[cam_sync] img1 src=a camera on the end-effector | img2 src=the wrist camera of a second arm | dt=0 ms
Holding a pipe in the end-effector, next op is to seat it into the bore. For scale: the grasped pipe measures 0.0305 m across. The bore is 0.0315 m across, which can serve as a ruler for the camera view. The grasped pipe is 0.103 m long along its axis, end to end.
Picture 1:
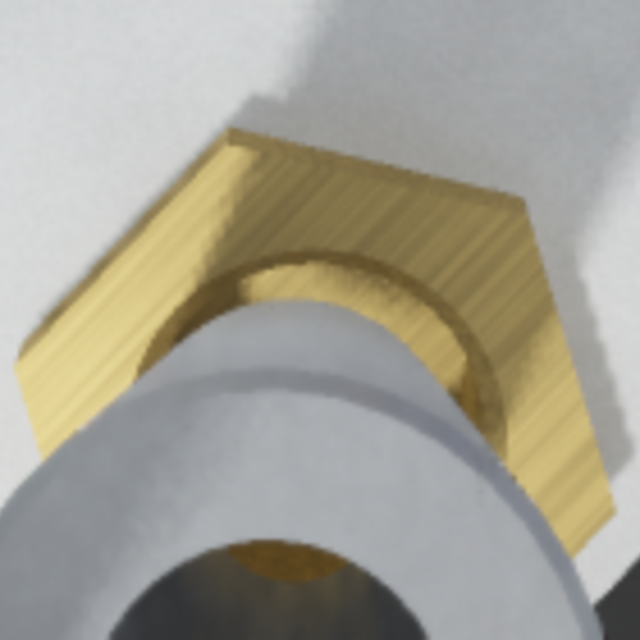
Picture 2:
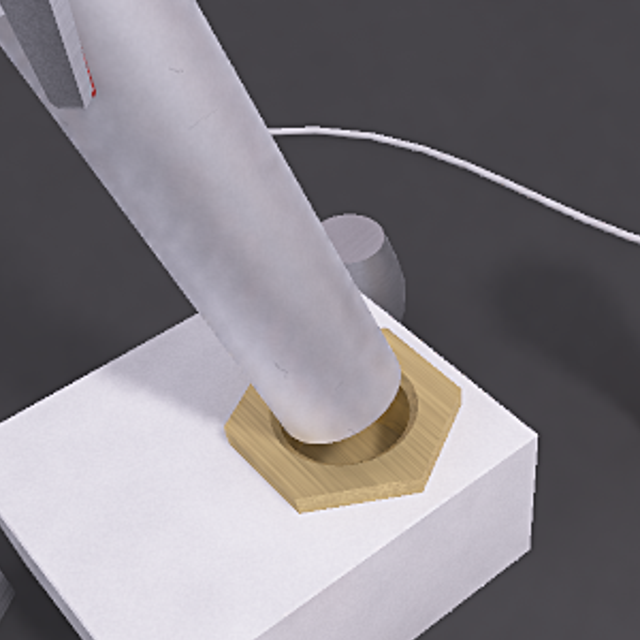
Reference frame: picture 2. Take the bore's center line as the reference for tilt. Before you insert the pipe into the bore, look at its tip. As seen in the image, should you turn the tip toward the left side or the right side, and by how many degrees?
The left side, 18.4 degrees
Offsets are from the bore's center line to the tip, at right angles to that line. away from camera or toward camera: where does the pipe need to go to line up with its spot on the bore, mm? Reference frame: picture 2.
away from camera, 2.0 mm
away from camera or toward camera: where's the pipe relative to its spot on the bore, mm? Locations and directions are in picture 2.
toward camera, 2.0 mm
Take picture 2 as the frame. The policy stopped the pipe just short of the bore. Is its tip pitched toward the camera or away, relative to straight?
Its tip is pitched toward the camera.
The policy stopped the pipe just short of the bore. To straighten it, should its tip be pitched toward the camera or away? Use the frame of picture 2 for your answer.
Its tip should be pitched away from the camera.
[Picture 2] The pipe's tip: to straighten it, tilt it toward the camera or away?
Away, by 4.7°.
